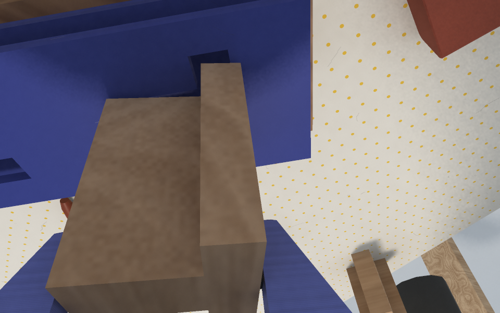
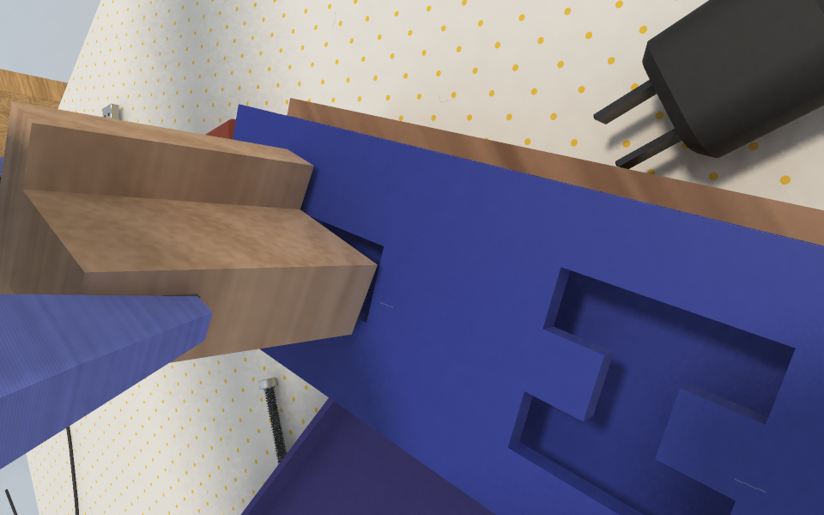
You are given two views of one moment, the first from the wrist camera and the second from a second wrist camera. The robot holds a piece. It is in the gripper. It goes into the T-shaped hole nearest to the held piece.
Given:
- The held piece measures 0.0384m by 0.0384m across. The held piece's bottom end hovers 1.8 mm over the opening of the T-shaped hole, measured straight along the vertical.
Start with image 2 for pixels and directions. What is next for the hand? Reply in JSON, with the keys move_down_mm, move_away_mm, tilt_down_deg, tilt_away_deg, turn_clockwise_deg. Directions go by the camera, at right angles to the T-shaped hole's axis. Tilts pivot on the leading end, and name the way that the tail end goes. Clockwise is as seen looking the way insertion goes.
{"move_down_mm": -0.1, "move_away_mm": 0.0, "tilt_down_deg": 0, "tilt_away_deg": 0, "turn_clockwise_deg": -10}
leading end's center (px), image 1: [177, 119]
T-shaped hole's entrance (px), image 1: [178, 115]
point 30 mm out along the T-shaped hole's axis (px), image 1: [172, 191]
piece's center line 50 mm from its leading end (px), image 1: [165, 273]
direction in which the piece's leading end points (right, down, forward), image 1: [-0.10, -0.72, 0.69]
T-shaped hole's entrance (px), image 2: [316, 257]
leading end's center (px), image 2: [310, 258]
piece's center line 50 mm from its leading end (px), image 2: [67, 260]
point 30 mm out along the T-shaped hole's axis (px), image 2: [195, 258]
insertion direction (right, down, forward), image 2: [0.64, -0.01, 0.77]
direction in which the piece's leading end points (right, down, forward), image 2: [0.64, -0.01, 0.77]
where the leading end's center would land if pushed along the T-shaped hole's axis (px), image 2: [316, 258]
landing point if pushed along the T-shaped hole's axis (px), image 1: [177, 115]
